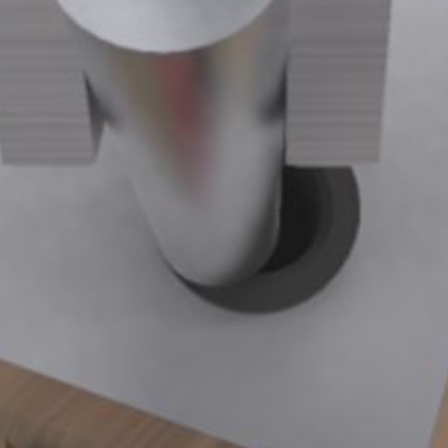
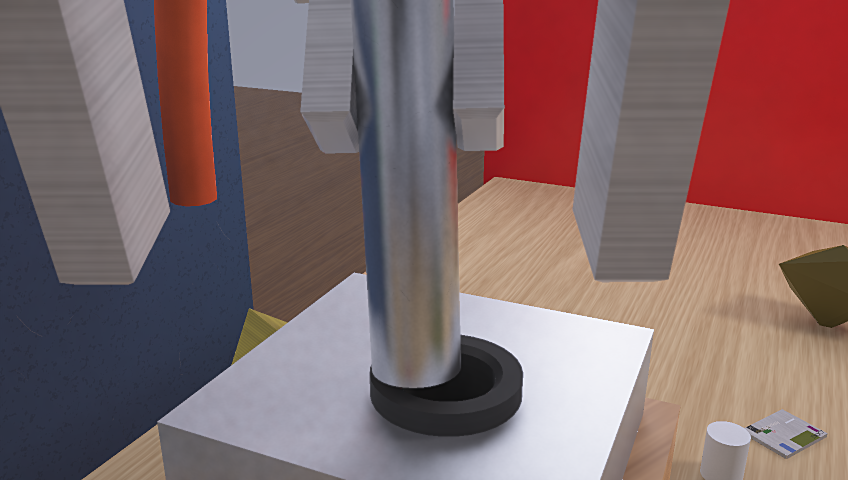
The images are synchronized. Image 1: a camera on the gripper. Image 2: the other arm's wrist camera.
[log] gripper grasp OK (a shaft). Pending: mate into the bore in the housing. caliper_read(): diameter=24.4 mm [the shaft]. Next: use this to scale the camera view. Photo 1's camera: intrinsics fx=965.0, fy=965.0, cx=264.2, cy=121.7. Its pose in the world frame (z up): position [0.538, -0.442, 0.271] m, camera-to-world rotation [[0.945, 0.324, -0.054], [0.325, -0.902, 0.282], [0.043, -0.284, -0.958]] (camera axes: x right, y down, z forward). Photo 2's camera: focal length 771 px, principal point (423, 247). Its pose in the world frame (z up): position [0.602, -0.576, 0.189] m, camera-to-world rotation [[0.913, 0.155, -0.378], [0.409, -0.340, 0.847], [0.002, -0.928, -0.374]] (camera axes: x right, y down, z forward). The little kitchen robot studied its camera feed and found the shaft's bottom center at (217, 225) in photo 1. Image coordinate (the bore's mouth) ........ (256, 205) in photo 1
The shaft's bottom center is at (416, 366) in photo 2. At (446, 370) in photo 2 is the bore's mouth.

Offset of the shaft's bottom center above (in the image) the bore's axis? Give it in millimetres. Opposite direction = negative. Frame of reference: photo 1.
-4.9

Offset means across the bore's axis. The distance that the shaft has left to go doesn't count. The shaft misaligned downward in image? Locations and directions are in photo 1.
Yes

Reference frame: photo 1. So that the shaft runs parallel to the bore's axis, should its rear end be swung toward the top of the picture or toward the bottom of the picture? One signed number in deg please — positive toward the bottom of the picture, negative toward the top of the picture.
4.5

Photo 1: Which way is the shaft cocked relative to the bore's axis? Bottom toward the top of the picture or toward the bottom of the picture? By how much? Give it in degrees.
4.5° down

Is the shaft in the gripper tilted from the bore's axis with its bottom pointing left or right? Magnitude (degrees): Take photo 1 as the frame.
2.4° right

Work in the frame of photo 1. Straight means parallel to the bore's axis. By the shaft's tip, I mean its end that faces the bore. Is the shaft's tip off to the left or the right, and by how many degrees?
The right, 2.4°
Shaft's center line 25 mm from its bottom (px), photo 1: (211, 188)
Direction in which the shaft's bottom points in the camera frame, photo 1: [0.00, 0.36, 0.93]
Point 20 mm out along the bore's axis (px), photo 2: (447, 306)
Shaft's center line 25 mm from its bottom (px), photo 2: (413, 280)
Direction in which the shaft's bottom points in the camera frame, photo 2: [0.03, 0.95, 0.30]
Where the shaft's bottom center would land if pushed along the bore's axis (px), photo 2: (416, 378)
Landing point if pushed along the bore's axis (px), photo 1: (217, 228)

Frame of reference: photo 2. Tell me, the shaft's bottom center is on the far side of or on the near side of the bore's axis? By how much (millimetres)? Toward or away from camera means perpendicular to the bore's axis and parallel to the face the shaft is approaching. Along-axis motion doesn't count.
4.3 mm to the near side

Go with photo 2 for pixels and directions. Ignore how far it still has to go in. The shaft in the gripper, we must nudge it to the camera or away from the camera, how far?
Away from the camera, 4.3 mm.

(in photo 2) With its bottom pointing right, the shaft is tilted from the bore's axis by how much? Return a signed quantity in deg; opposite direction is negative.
2.1

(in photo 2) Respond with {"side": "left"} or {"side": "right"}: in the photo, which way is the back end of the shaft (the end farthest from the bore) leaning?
{"side": "left"}
